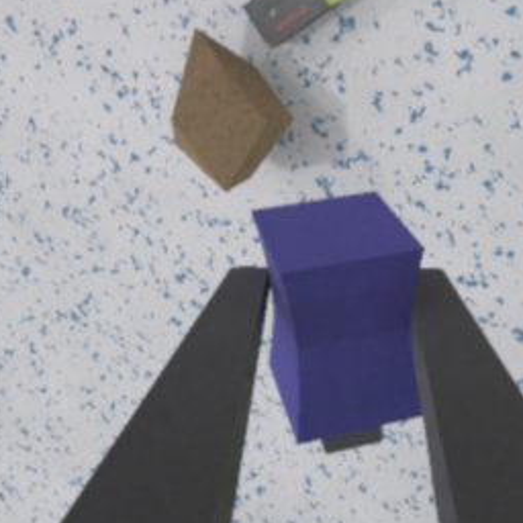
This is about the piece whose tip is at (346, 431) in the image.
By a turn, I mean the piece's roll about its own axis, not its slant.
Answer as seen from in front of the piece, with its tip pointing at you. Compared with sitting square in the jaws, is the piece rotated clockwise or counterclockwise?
Clockwise
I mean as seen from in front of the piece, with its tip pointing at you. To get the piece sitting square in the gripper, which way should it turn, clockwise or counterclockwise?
Counterclockwise
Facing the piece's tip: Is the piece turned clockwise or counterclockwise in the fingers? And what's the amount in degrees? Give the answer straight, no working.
Clockwise, 15°
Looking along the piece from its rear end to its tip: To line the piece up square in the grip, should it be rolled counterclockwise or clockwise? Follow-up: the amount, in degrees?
Clockwise, 15°
